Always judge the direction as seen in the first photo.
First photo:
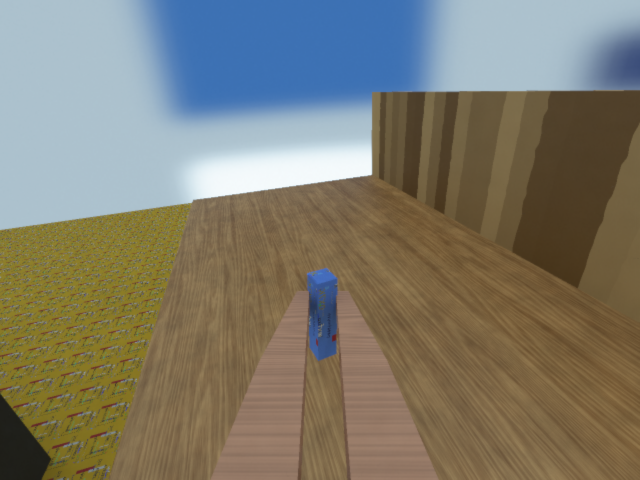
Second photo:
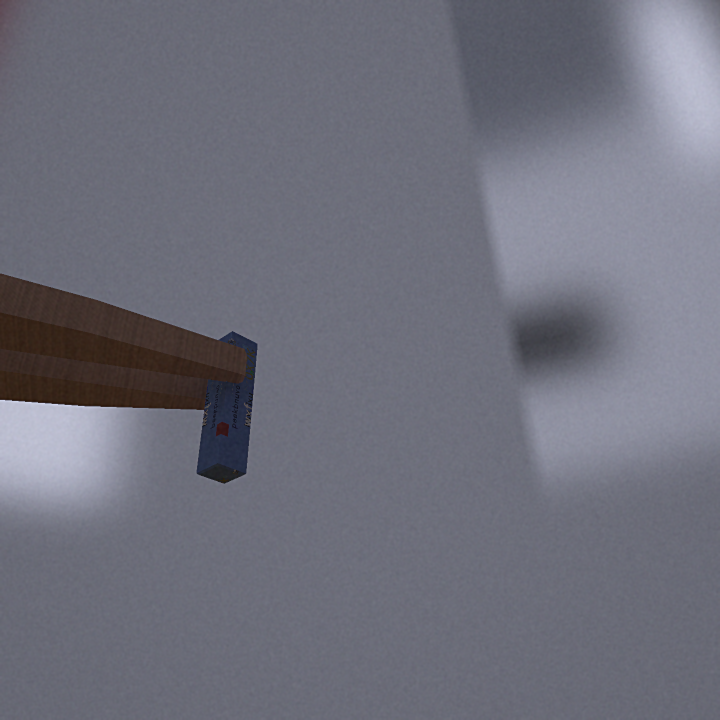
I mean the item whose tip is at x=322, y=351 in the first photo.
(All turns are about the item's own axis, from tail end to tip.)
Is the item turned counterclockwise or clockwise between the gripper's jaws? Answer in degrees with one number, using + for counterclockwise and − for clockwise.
27.1

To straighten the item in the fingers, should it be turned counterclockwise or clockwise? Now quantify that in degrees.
27.1 degrees clockwise
